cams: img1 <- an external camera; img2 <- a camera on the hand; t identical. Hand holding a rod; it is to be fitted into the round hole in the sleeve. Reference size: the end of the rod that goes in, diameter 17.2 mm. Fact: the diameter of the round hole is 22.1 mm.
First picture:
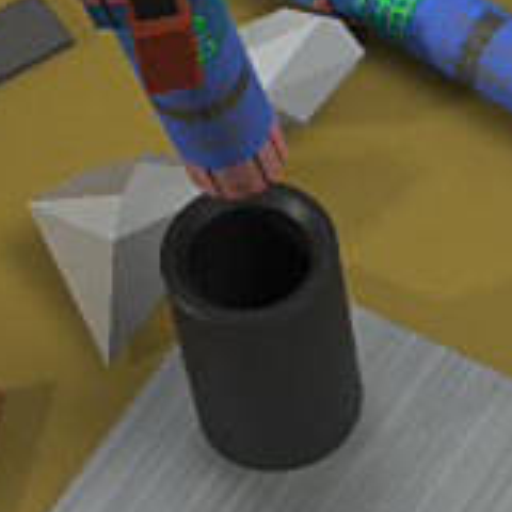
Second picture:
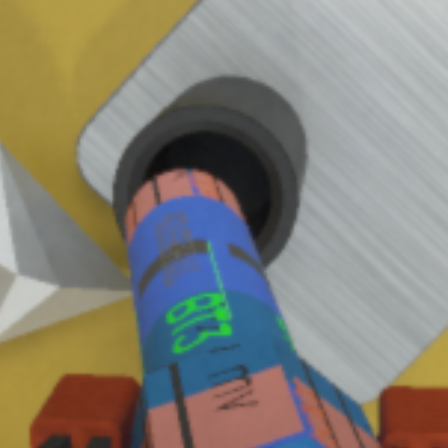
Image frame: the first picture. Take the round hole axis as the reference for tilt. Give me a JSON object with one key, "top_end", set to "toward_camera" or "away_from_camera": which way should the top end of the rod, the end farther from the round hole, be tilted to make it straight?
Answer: {"top_end": "away_from_camera"}
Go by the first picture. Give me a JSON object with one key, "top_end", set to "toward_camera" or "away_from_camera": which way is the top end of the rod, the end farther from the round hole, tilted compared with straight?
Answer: {"top_end": "toward_camera"}
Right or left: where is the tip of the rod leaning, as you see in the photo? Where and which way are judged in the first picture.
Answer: right
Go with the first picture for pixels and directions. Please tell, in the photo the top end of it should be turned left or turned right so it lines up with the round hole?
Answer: right
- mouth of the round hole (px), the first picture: (248, 250)
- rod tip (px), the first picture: (235, 151)
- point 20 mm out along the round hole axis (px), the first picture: (234, 183)
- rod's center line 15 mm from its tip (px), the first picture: (217, 114)
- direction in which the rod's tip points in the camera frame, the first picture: [0.08, 0.39, 0.92]
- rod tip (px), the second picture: (184, 227)
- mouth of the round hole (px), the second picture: (204, 198)
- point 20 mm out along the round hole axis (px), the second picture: (191, 223)
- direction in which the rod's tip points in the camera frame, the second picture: [-0.25, -0.29, 0.92]
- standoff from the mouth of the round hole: 28.8 mm
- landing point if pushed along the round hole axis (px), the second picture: (204, 191)
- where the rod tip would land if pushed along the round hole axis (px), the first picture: (255, 249)
